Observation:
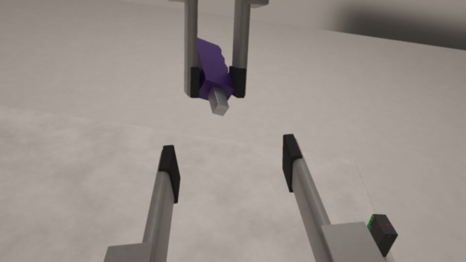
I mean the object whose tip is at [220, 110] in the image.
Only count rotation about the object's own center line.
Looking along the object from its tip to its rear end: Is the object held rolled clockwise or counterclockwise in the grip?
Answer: clockwise
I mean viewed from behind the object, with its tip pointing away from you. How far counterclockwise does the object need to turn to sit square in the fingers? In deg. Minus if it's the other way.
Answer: -20
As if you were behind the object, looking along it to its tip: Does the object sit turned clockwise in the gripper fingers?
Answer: no
